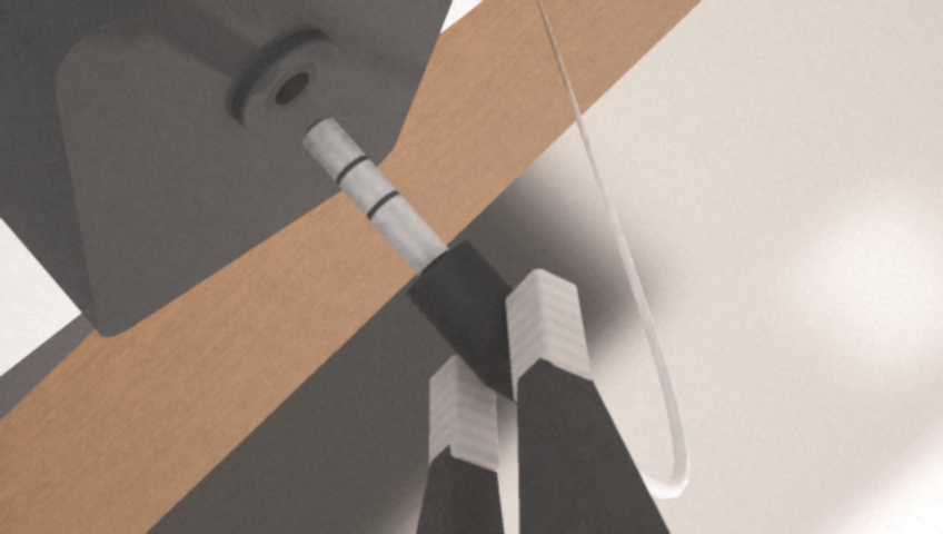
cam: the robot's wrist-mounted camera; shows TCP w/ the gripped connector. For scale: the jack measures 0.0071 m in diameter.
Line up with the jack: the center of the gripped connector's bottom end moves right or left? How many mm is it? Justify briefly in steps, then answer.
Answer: Tip at (314, 127), jack at (292, 88)
Gap along the axis ≈ 7.9 mm
Pushed straight in, it lands at (282, 93)
Its miss has a component of 10.3 px left
Scale that way ≈ 6.18 px/mm
Offset = 10.3 / 6.18 = 1.7 mm
=> Right, 1.7 mm

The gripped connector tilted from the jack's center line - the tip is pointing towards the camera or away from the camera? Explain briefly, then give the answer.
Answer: If it were straight, the gripped connector would be seen about 68° from end-on
It's seen about 71° from end-on
Its rear end leans 71 - 68 = 3° away from the camera, so its tip points towards the camera
=> Towards

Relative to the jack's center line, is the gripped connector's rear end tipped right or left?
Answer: Left

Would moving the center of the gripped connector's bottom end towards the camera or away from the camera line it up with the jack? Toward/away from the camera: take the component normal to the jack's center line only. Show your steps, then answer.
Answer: Tip at (314, 127), jack at (292, 88)
Gap along the axis ≈ 7.9 mm
Pushed straight in, it lands at (282, 93)
Its miss has a component of 2.8 px towards the camera
Scale that way ≈ 2.68 px/mm
Offset = 2.8 / 2.68 = 1.0 mm
=> Away
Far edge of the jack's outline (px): (298, 95)
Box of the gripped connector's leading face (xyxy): [303, 117, 325, 137]
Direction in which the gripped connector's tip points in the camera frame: [-0.66, -0.74, 0.09]
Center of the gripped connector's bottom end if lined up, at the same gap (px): (324, 122)
